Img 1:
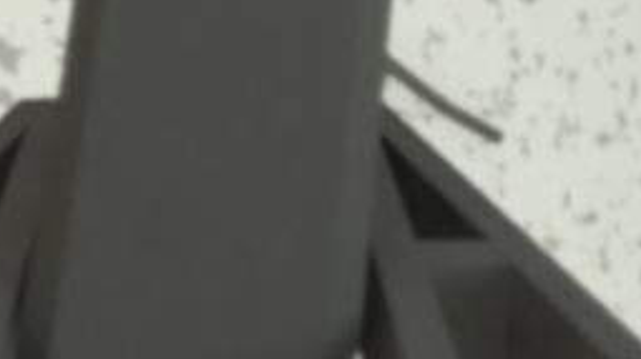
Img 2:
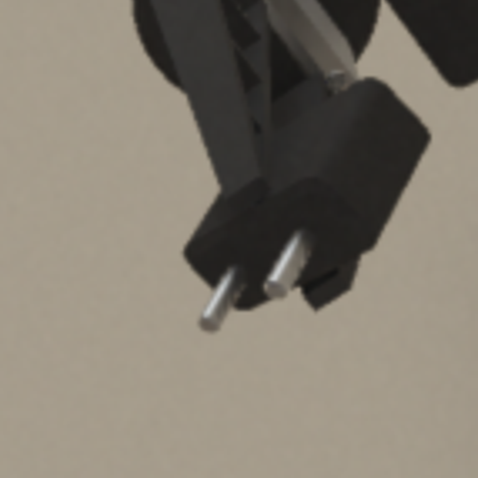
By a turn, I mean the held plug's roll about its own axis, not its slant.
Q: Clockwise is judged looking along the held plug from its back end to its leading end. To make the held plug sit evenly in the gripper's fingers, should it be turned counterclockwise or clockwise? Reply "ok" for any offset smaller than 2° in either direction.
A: counterclockwise
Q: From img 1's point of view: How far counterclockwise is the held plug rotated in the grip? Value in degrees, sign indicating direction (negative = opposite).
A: -8
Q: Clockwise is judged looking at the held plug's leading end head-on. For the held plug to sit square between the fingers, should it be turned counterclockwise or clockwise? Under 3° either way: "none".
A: clockwise
